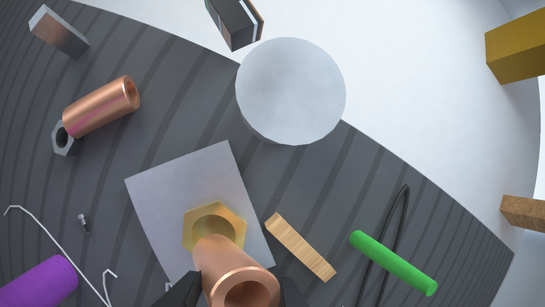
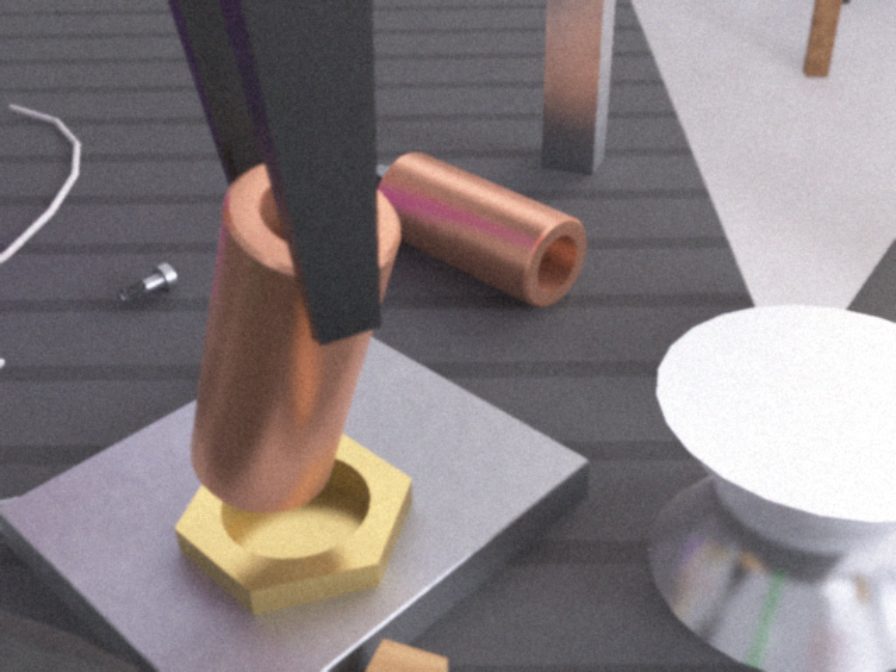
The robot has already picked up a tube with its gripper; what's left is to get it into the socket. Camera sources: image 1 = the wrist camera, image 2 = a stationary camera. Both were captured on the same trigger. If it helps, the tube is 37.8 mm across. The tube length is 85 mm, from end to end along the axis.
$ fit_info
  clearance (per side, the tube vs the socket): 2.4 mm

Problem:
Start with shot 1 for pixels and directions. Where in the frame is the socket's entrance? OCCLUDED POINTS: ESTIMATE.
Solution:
(213, 236)

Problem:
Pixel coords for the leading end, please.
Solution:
(214, 255)

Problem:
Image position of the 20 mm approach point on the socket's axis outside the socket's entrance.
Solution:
(210, 244)

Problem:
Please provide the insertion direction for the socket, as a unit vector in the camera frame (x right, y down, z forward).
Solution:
[-0.14, 0.00, 0.99]

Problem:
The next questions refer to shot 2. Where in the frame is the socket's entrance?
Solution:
(296, 502)

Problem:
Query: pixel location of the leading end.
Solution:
(262, 453)

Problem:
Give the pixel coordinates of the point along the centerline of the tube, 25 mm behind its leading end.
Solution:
(275, 393)

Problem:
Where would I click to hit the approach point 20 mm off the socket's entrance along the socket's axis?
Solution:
(288, 449)

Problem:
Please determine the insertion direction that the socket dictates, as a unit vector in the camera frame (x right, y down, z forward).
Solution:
[0.02, 0.82, 0.57]

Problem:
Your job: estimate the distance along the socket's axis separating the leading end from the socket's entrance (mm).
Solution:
24.5

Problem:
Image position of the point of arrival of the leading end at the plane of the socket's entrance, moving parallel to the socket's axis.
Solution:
(272, 519)

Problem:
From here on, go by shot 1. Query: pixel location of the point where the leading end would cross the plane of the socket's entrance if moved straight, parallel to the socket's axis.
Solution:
(217, 243)

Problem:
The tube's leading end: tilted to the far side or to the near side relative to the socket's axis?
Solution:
far side

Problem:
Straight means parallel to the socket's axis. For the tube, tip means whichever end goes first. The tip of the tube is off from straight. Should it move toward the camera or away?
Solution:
toward

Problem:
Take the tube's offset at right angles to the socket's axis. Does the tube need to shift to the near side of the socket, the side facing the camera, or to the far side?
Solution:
near

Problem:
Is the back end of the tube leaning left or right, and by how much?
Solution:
Right, 13°

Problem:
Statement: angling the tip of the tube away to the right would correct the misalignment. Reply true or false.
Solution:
true
